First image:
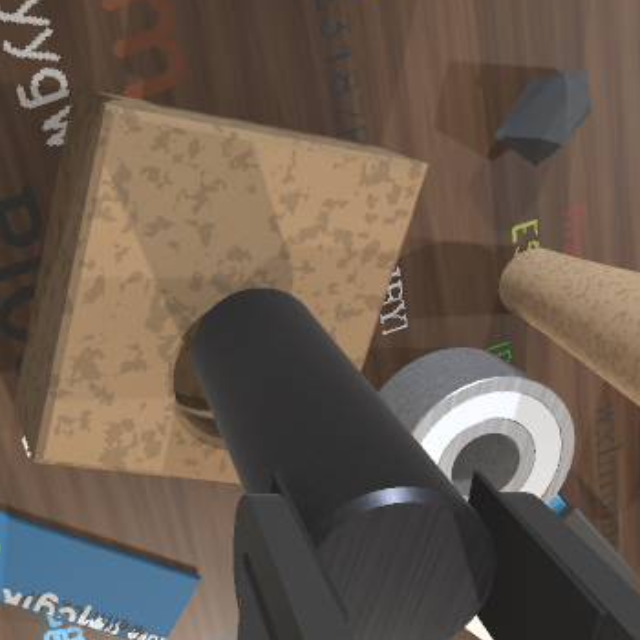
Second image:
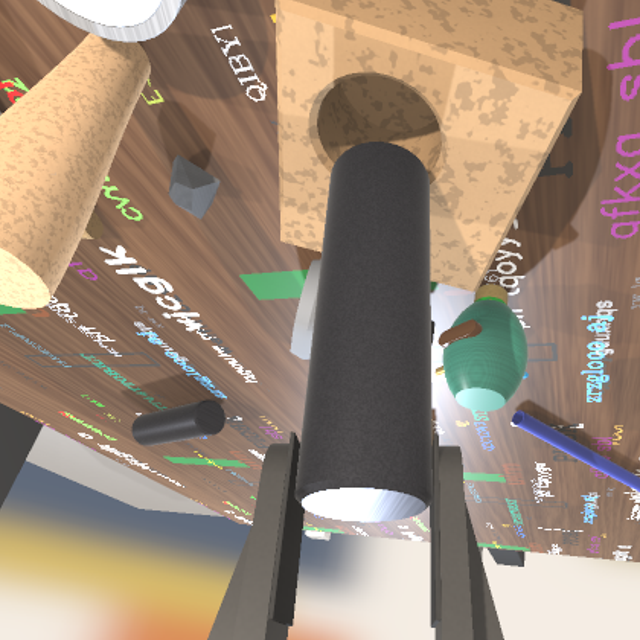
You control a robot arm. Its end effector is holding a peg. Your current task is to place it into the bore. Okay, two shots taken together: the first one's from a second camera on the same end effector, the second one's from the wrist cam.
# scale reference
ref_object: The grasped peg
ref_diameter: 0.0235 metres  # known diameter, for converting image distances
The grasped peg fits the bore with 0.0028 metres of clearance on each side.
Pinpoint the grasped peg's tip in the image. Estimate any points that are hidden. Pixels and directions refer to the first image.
[254, 347]

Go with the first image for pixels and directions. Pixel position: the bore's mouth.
[248, 375]

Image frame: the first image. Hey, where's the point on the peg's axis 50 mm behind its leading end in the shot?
[327, 469]

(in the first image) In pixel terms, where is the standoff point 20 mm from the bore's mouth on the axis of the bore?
[288, 416]

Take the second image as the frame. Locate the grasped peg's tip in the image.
[380, 181]

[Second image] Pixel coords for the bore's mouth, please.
[377, 142]

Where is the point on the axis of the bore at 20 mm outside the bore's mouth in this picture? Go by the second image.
[360, 205]

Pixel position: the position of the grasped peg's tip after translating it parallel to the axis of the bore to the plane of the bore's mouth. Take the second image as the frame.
[383, 169]

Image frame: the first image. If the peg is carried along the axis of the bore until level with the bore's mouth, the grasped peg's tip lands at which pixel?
[246, 339]

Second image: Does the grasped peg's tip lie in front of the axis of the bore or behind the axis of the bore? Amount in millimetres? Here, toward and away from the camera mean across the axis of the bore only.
behind, 6.7 mm

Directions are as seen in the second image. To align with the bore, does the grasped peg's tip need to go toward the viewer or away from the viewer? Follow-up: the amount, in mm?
toward, 6.7 mm

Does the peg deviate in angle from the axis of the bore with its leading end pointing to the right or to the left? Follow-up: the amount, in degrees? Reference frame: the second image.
left, 8°

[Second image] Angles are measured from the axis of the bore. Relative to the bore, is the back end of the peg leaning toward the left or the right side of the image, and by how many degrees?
Toward the right side, 8 degrees
